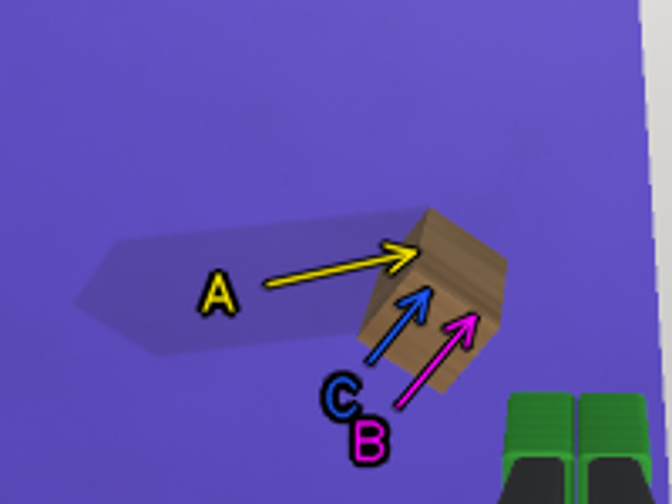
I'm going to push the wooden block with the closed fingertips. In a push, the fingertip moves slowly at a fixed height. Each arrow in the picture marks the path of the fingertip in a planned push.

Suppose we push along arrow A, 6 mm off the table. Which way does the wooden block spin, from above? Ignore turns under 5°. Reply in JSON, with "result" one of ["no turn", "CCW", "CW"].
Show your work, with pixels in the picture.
The push goes from (267, 284) to (414, 252).
In the picture, it goes mostly right.
The center of mass is at (436, 297). Projected to the push's height, it's at (440, 277).
The push's line passes above the center of mass.
Pushing right, above the center of mass, turns it clockwise.
Answer: {"result": "CW"}
